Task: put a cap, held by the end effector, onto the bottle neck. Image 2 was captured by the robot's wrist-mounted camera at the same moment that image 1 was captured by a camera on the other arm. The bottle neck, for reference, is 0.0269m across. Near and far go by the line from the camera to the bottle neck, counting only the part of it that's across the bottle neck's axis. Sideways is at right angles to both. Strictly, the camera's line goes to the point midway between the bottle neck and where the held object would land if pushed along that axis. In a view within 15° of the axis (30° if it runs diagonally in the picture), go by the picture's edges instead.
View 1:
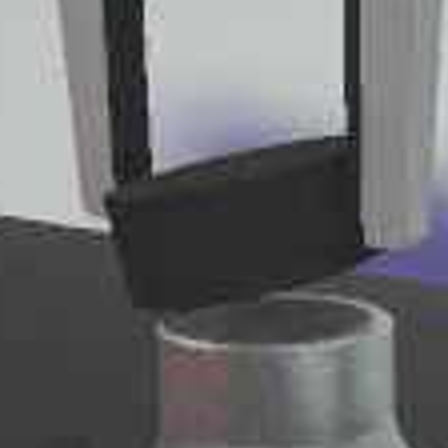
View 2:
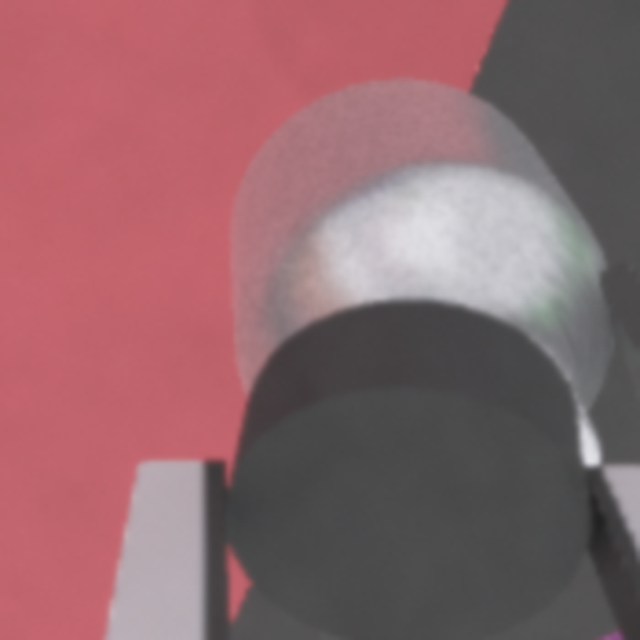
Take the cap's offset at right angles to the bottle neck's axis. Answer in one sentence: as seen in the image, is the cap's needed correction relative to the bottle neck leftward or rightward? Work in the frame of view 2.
Its needed correction is rightward.

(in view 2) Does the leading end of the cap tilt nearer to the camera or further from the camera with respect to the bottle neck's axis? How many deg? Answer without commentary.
Nearer, 3°

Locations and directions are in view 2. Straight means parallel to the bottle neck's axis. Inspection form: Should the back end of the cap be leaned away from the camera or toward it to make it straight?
The back end should be leaned 3° toward the camera.

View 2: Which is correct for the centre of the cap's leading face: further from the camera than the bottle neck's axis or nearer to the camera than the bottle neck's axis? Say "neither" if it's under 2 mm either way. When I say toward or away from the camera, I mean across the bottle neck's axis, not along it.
Nearer

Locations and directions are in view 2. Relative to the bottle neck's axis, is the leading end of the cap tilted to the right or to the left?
Right

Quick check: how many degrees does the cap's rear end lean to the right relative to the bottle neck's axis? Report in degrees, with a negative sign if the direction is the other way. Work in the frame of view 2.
-11
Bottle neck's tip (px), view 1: [276, 317]
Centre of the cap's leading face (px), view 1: [262, 269]
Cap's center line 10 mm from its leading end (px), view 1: [242, 189]
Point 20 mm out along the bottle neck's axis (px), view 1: [270, 141]
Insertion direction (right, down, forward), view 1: [0.00, 0.97, 0.25]
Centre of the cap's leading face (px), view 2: [411, 436]
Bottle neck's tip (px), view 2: [476, 486]
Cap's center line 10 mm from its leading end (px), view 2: [407, 509]
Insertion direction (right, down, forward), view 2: [0.01, -0.54, 0.84]
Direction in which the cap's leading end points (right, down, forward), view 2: [0.18, -0.63, 0.76]
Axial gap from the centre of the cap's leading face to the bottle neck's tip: 3.4 mm
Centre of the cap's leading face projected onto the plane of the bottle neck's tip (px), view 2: [406, 416]
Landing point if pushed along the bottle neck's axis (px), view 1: [263, 296]
